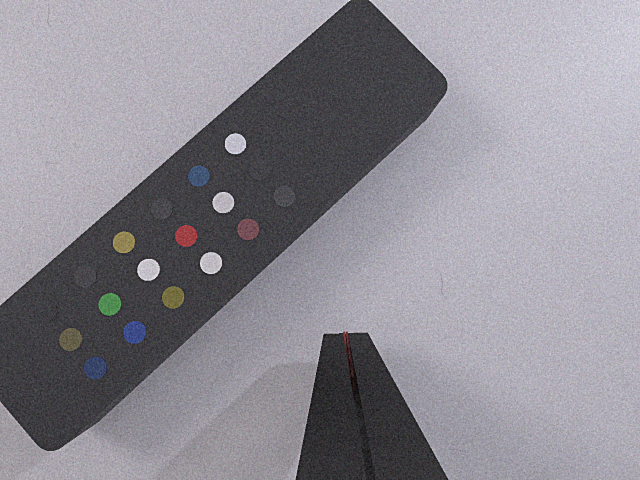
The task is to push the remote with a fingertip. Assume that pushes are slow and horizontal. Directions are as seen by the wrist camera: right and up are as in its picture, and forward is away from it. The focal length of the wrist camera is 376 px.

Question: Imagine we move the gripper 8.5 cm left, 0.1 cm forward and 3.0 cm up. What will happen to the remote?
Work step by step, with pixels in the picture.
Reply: The push goes from [345, 345] to [101, 258].
In the picture, it goes mostly left.
The center of mass is at [221, 215].
The push's line passes below the center of mass.
Pushing left, below the center of mass, turns it clockwise.
Answer: It slides, and turns clockwise by about 30° (seen from above).

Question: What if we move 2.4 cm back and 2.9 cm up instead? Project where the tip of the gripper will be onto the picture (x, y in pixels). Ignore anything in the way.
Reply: [350, 265]
